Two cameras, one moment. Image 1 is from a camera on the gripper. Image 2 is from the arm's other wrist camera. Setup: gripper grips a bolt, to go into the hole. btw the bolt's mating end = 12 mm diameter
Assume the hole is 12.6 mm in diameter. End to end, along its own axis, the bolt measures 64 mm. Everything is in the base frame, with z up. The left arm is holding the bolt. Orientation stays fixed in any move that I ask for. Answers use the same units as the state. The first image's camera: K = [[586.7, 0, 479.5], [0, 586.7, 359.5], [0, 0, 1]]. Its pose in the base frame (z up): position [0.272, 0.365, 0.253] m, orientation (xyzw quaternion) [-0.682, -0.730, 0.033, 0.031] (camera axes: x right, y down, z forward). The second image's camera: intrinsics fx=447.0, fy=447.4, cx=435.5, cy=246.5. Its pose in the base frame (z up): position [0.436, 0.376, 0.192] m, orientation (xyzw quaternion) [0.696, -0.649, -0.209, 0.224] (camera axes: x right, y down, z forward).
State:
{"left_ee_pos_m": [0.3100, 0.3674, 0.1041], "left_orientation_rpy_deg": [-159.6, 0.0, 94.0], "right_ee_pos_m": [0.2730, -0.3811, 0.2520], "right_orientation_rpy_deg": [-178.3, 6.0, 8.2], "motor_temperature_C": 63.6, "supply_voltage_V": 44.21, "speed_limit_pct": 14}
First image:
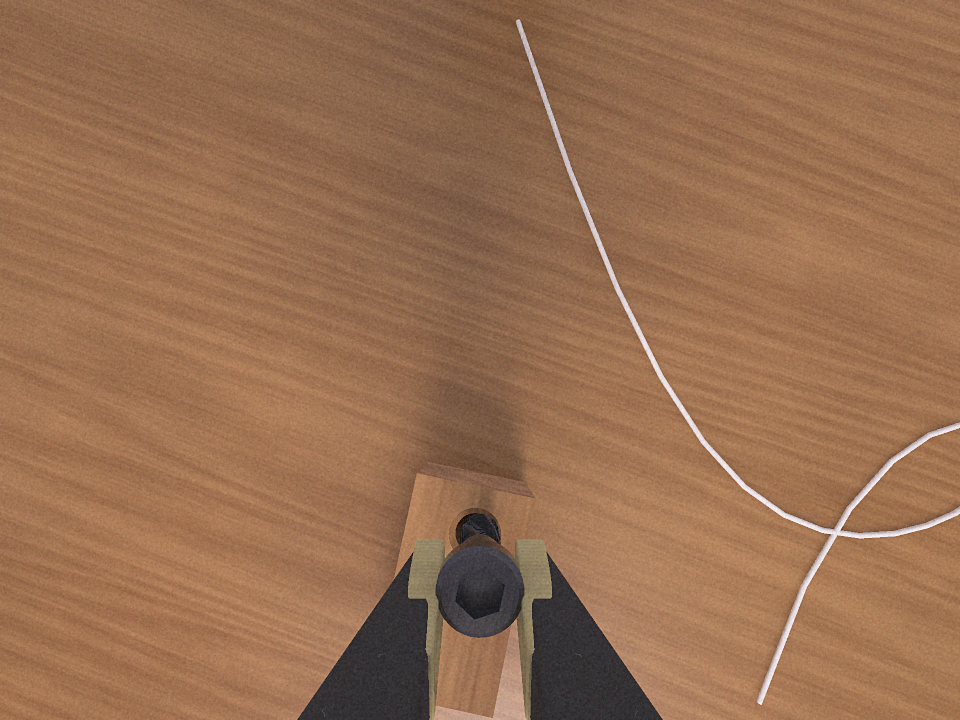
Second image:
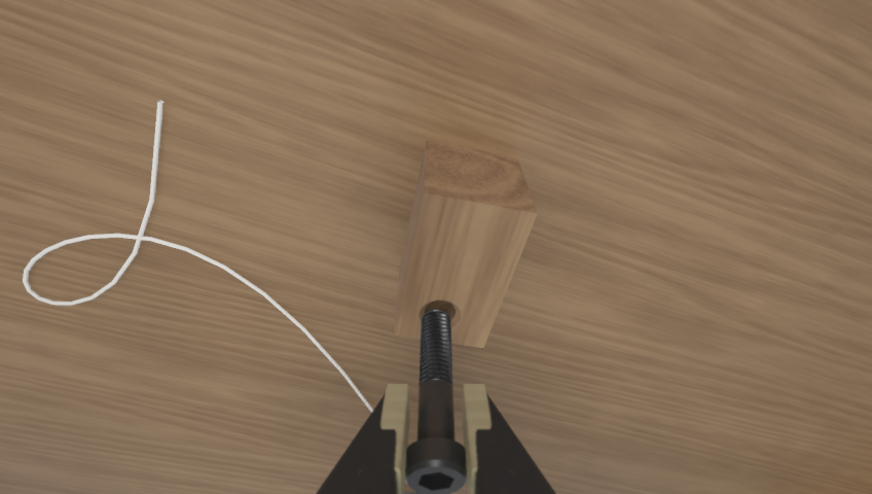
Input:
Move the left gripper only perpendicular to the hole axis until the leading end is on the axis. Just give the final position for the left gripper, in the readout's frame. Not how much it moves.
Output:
[0.3111, 0.3659, 0.1041]
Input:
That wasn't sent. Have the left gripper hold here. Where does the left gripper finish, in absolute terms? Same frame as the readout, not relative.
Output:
[0.3100, 0.3674, 0.1041]
